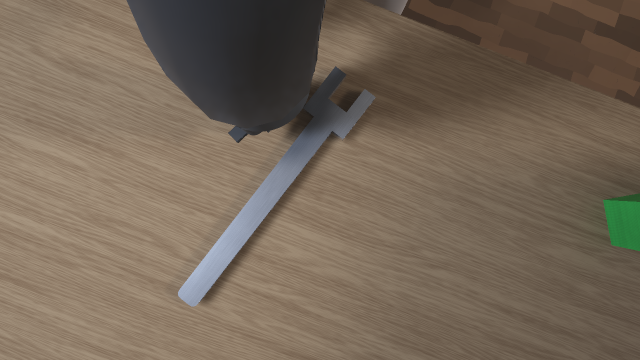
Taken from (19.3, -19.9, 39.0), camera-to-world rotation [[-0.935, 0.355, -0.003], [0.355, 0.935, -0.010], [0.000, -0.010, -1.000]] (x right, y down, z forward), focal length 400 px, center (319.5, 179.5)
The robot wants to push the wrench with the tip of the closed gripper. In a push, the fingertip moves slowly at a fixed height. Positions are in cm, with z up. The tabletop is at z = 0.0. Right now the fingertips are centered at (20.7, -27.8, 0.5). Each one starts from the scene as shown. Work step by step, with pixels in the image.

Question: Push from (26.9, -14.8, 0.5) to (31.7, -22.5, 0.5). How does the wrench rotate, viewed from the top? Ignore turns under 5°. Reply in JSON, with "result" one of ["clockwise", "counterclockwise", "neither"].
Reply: Center of mass: (279, 181)
Path: (265, 262) to (190, 204)
Looking along the push, its line passes 7.0 cm left of the center of mass.
Pushing on the left turns it clockwise.
Answer: {"result": "clockwise"}

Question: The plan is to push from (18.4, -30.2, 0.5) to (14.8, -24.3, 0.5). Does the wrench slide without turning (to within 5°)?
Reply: Center of mass: (279, 181)
Path: (291, 80) to (347, 124)
Looking along the push, its line passes 8.3 cm left of the center of mass.
Pushing on the left turns it clockwise.
Answer: No

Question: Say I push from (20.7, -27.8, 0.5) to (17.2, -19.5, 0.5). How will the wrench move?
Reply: Center of mass: (279, 181)
Path: (277, 112) to (342, 180)
Looking along the push, its line passes 4.5 cm left of the center of mass.
Pushing on the left turns it clockwise.
Answer: It slides, and turns clockwise by about 25° (seen from above).

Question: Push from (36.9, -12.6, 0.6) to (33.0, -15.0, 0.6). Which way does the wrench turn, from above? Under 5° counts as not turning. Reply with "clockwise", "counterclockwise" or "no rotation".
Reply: Center of mass: (279, 181)
Path: (175, 321) to (204, 283)
Looking along the push, its line passes 0.3 cm right of the center of mass.
That leaves almost no lever to turn it.
Answer: no rotation

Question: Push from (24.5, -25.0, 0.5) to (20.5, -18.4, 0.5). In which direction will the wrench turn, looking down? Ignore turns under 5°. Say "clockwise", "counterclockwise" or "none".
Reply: Center of mass: (279, 181)
Path: (251, 153) to (314, 202)
Looking along the push, its line passes 0.5 cm left of the center of mass.
Pushing on the left turns it clockwise.
Answer: clockwise
